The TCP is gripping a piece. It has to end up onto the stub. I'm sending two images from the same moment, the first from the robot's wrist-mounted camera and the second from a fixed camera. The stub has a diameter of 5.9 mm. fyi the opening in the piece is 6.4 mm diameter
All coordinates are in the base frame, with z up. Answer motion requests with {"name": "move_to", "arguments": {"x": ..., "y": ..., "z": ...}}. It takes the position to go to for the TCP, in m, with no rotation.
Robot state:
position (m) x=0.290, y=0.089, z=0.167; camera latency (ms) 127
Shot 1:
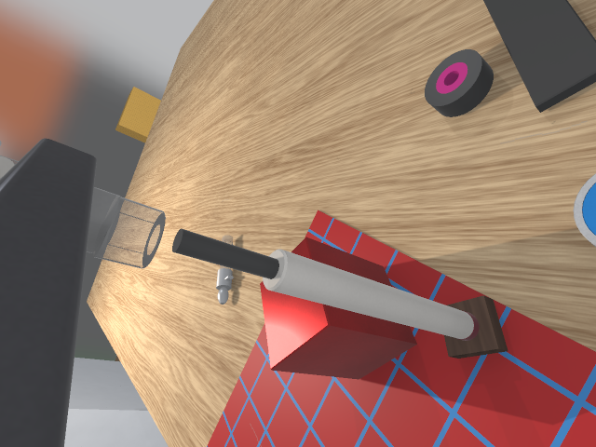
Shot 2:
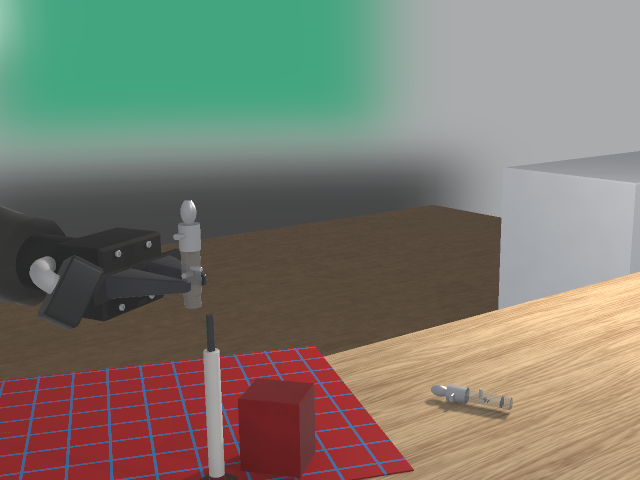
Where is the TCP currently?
x=0.290, y=0.089, z=0.167

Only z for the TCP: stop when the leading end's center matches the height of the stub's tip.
{"name": "move_to", "arguments": {"x": 0.290, "y": 0.089, "z": 0.159}}

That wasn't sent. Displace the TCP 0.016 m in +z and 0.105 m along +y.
{"name": "move_to", "arguments": {"x": 0.290, "y": 0.194, "z": 0.183}}
